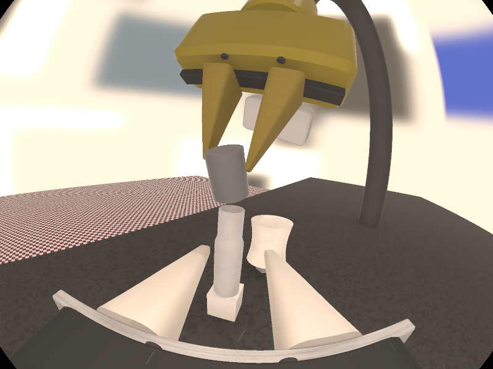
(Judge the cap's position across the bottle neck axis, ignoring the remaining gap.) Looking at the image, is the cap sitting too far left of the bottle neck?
Yes
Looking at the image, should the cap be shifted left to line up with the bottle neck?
No
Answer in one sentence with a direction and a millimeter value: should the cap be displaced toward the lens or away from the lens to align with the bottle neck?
It should be displaced 8 mm away from the lens.
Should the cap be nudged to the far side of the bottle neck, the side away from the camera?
Yes
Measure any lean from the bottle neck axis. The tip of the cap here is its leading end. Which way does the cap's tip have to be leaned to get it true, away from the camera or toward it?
Toward
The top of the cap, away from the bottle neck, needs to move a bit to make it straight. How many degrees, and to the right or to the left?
13° to the right
